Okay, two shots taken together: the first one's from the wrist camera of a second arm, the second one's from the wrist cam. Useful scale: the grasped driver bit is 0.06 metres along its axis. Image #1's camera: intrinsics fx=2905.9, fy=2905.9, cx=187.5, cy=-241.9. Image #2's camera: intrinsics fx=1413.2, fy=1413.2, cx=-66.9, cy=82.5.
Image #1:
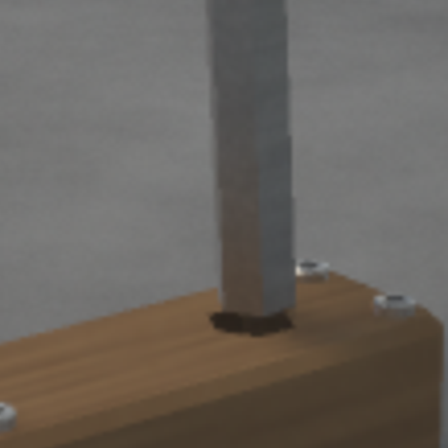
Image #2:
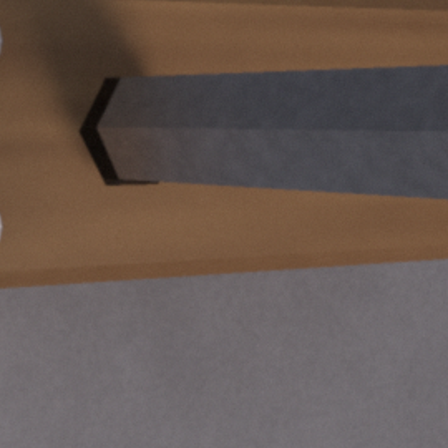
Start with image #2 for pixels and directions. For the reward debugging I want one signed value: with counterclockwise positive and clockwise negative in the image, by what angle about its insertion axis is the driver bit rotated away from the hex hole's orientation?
-2°
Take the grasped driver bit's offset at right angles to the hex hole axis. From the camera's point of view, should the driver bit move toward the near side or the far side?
Toward the far side.
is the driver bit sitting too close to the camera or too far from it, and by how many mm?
too close to the camera, 0.6 mm
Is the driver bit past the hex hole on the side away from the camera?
No
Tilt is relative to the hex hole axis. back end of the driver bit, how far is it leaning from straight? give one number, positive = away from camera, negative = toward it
+5°
